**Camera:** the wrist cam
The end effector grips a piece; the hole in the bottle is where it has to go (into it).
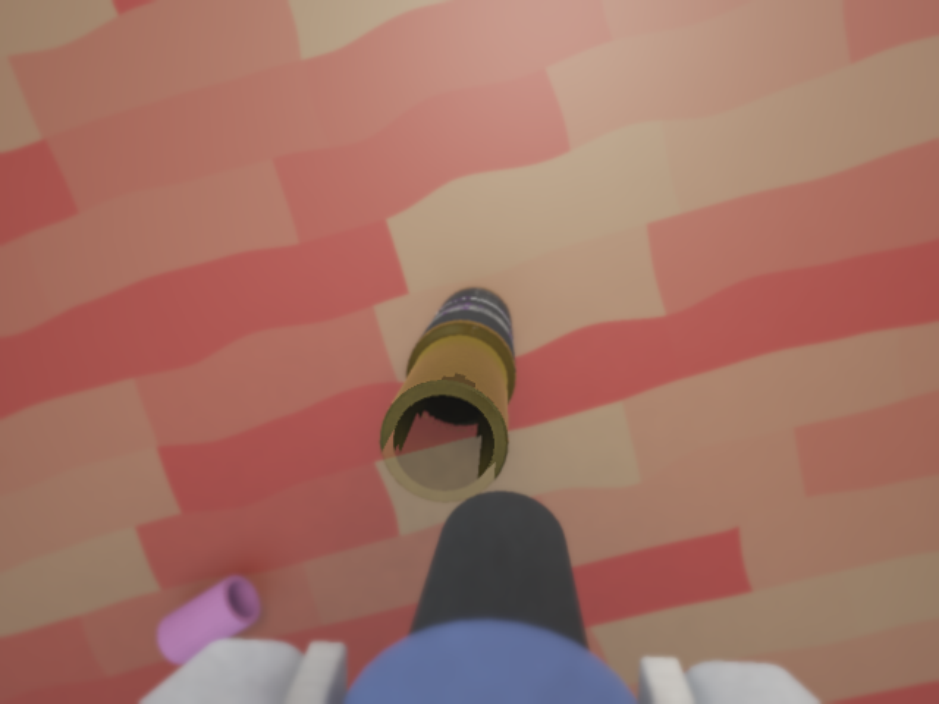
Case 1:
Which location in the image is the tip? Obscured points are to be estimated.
(502, 549)

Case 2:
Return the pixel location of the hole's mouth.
(443, 443)

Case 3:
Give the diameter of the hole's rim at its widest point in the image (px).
102 px

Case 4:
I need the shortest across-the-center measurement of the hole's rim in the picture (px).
95 px

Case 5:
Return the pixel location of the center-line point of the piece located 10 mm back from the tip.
(498, 619)

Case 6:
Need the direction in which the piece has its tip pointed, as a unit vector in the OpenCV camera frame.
[0.08, -0.24, 0.97]

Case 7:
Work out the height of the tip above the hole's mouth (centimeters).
2.95 cm

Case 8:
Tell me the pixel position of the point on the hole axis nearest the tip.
(414, 554)

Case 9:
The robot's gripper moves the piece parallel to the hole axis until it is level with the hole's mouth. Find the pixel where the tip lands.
(502, 439)

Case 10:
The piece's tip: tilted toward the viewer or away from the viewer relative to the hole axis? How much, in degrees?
toward, 2°

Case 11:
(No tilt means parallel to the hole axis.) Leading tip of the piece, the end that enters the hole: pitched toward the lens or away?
Toward the lens

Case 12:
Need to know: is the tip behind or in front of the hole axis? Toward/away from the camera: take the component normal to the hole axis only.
in front

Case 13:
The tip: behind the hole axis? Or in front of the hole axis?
in front

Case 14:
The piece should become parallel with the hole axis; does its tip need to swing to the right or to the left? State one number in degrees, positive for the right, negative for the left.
-1

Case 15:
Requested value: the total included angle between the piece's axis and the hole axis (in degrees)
3°
